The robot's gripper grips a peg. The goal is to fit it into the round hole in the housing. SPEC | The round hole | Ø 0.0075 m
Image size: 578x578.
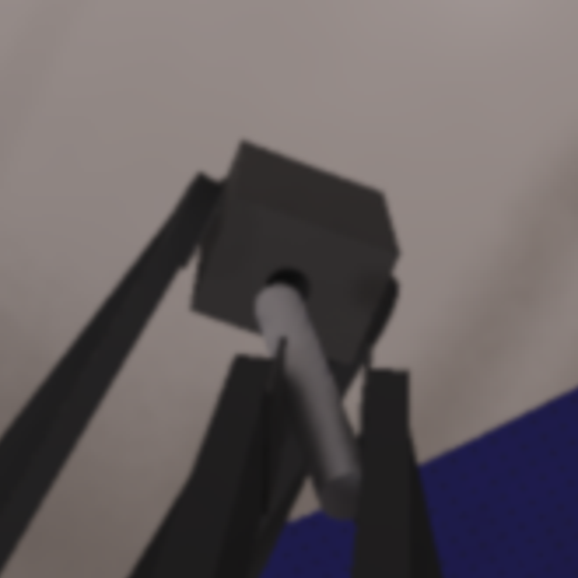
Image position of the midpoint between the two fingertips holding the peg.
x=323, y=401

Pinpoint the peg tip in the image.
x=278, y=306

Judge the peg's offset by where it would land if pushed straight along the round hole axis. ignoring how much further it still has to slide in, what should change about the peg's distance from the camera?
make it farther

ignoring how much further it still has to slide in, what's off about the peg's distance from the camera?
it's too close

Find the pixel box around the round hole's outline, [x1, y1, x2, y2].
[265, 267, 310, 307]

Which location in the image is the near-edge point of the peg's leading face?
x=278, y=285

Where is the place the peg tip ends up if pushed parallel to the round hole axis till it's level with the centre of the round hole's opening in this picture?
x=277, y=243

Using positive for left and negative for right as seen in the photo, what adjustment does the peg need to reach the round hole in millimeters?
-2 mm

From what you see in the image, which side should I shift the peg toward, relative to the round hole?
The right

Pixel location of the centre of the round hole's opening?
x=288, y=287

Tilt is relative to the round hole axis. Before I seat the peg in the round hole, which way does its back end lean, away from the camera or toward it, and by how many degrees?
Away from the camera, by 4 degrees.

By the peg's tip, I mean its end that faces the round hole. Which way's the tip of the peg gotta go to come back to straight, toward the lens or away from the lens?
Away

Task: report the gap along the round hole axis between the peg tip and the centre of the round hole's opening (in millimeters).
25

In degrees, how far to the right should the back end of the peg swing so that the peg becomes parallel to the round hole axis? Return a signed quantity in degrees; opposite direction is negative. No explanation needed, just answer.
-9

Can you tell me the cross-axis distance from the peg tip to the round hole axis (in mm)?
8

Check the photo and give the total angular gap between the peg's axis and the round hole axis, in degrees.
10
